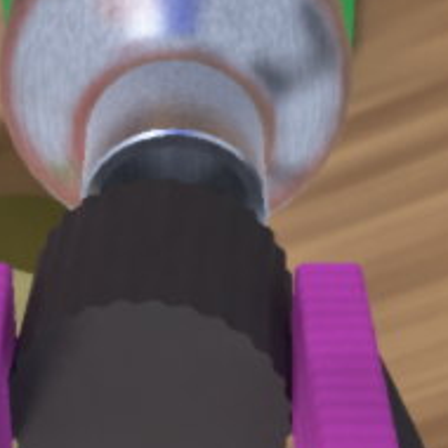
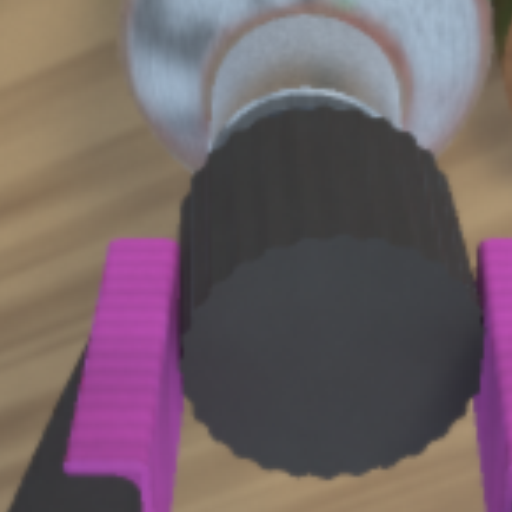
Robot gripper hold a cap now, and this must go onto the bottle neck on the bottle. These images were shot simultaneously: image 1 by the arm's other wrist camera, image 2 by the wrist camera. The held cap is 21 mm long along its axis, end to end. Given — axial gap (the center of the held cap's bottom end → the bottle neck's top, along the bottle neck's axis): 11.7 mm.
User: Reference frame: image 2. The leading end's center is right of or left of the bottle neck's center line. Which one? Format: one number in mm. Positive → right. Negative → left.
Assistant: 1.0
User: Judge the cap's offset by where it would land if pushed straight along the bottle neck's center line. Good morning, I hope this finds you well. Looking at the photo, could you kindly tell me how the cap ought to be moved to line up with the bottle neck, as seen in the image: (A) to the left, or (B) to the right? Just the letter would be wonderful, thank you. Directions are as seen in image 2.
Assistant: A
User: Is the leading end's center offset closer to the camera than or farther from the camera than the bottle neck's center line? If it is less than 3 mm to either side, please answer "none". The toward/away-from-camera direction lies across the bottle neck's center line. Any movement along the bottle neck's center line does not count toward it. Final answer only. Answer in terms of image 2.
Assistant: none
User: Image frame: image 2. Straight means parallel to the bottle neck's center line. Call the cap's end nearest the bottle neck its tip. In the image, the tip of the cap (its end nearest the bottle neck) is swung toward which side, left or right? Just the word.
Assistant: left
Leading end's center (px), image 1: (163, 289)
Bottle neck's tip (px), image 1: (173, 214)
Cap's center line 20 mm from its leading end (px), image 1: (148, 412)
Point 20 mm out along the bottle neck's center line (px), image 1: (172, 323)
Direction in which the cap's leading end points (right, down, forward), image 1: [0.08, -0.59, 0.80]
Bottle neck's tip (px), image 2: (306, 179)
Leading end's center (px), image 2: (317, 227)
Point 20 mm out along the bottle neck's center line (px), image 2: (307, 294)
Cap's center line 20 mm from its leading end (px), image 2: (333, 358)
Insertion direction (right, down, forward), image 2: [-0.02, -0.60, 0.80]
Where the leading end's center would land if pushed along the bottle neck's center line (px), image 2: (316, 163)
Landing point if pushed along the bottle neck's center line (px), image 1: (164, 228)
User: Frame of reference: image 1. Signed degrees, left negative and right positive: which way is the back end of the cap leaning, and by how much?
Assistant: -3°
